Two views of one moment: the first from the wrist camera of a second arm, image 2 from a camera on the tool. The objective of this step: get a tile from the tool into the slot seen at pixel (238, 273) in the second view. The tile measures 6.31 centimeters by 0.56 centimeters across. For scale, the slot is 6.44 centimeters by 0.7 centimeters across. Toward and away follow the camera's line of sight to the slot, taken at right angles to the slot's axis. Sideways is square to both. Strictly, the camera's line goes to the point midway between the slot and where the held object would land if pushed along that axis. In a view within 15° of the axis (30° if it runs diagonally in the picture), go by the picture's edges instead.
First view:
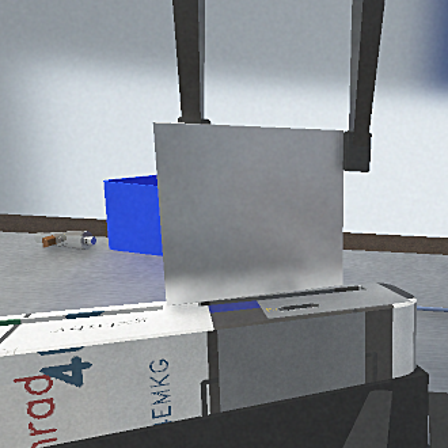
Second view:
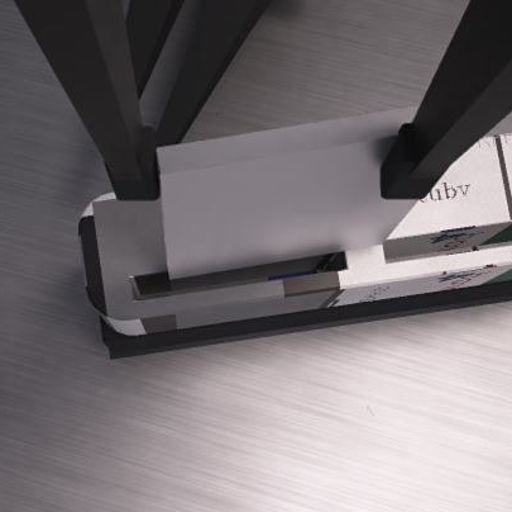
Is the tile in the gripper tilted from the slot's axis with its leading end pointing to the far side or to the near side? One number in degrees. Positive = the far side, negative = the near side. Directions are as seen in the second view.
-4
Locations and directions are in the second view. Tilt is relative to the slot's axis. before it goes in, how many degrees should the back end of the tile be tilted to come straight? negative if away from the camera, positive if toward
+4°
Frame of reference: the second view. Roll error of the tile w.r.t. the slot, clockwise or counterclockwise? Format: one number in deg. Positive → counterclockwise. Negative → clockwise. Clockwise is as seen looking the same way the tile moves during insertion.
+1
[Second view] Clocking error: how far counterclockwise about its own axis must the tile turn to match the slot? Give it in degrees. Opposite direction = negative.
-1
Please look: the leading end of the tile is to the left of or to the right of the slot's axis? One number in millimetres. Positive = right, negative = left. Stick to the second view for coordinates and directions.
+8
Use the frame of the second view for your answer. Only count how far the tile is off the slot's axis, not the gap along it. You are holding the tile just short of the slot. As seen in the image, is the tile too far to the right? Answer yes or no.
Yes
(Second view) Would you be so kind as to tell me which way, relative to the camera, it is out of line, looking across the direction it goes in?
Away from the camera
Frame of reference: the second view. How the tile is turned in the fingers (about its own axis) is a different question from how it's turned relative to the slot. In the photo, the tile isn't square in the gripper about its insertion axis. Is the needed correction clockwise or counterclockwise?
Clockwise
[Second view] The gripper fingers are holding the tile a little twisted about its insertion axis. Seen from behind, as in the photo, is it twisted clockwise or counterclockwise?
Counterclockwise
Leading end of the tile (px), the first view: [260, 292]
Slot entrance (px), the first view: [287, 294]
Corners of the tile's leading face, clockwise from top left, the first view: [166, 301], [337, 281], [342, 285], [166, 306]
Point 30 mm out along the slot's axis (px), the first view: [286, 218]
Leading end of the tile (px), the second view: [274, 253]
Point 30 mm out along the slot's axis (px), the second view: [248, 240]
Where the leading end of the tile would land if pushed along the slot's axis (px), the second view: [272, 256]
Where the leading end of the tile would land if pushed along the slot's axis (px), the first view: [260, 299]
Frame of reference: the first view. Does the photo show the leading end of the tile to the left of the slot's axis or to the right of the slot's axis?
Left
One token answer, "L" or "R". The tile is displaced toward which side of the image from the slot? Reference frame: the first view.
L
